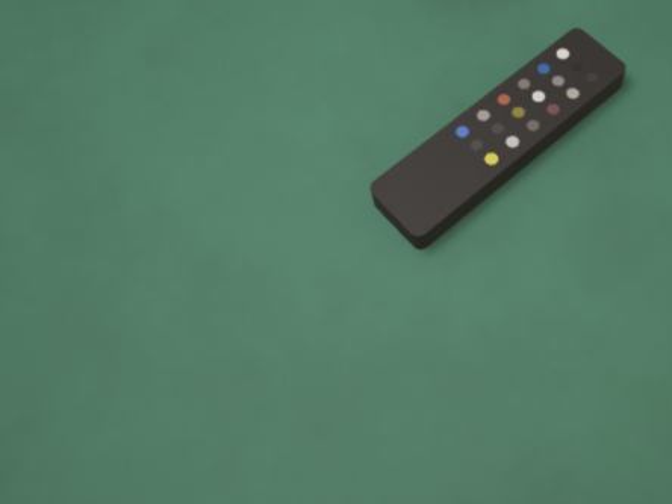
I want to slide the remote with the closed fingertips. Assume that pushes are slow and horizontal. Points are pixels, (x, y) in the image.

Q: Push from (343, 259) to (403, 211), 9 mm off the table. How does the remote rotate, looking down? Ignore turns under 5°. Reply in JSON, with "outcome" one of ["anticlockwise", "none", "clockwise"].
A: {"outcome": "none"}
